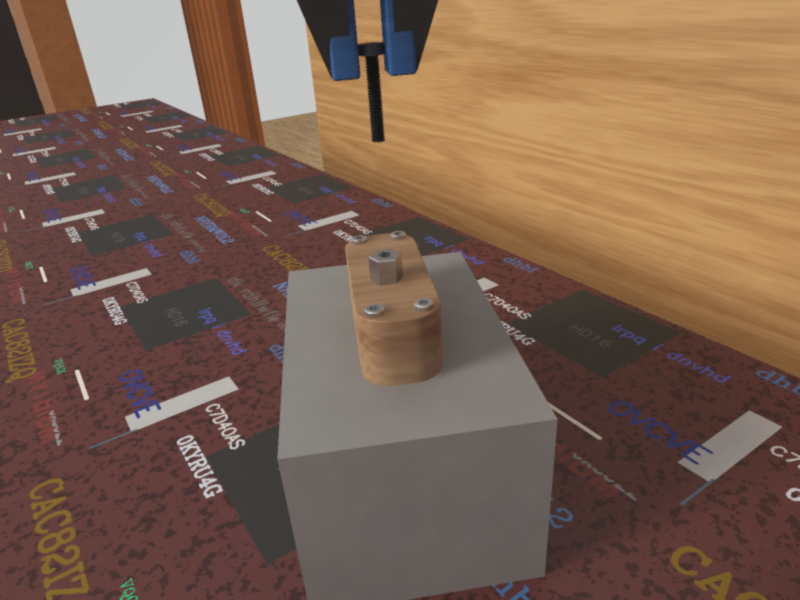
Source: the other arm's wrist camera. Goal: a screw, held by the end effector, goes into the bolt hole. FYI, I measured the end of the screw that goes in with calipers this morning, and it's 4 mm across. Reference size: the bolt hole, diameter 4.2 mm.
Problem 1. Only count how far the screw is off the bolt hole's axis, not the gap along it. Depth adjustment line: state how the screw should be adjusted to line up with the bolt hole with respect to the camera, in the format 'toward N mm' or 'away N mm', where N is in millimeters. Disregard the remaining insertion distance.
toward 1.9 mm
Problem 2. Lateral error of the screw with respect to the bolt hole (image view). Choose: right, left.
Right
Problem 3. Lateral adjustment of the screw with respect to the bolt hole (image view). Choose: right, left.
Left
